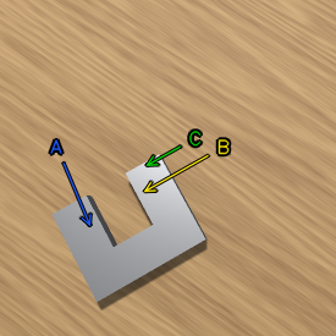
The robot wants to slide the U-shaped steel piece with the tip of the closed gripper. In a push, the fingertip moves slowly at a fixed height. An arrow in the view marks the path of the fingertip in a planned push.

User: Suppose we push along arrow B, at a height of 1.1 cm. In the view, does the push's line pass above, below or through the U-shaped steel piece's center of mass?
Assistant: Above it

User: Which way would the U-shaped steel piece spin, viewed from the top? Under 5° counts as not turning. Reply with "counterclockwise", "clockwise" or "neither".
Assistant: counterclockwise
